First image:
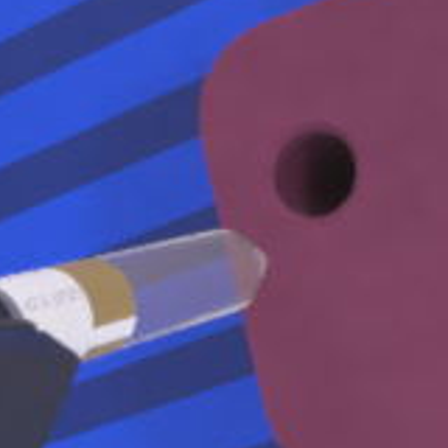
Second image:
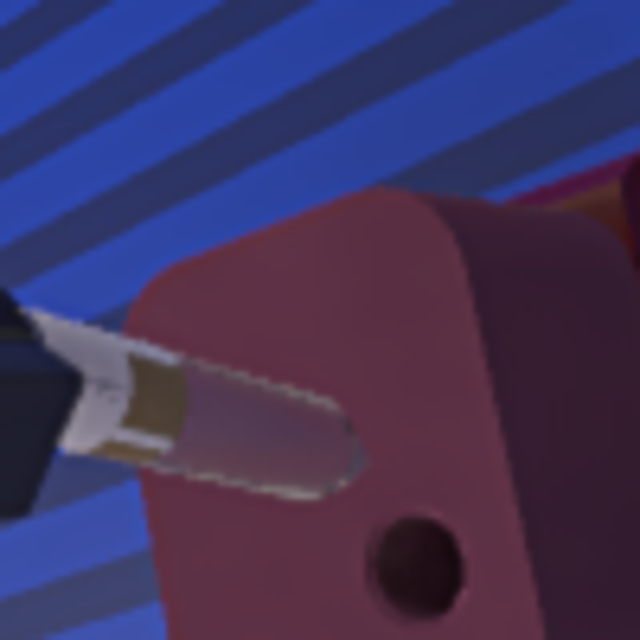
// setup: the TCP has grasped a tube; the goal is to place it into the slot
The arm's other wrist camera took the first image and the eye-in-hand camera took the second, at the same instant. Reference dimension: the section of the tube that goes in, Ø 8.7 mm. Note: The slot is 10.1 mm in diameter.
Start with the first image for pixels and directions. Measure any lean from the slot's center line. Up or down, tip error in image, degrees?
Up 11°
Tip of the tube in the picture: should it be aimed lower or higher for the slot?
lower
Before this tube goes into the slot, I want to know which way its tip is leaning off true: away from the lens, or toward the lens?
Toward the lens
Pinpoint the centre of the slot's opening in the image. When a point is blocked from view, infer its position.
(311, 173)
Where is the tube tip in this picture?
(258, 261)
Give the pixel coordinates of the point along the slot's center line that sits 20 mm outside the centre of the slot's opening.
(241, 152)
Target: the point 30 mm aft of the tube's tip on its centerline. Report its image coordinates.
(103, 304)
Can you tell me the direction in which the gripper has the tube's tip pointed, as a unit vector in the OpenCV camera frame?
[0.52, -0.19, 0.83]
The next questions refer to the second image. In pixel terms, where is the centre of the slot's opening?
(414, 568)
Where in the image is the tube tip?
(358, 460)
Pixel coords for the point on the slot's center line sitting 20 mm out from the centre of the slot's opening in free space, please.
(278, 588)
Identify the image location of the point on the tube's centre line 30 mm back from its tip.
(152, 407)
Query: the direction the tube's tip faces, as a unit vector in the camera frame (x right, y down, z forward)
[0.59, 0.17, 0.79]
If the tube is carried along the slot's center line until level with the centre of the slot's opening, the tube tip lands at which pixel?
(430, 455)
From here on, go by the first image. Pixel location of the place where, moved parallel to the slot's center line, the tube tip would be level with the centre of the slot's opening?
(296, 266)
